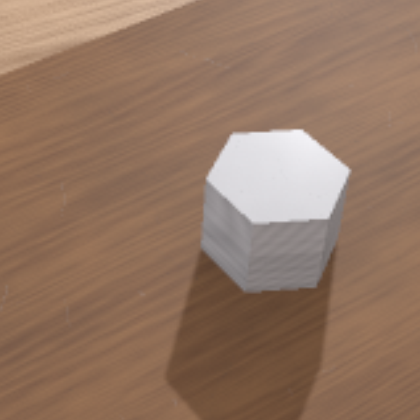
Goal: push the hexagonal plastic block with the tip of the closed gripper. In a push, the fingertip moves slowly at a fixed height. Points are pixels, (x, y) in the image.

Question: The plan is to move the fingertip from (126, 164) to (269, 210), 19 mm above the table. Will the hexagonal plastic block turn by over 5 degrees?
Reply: No.
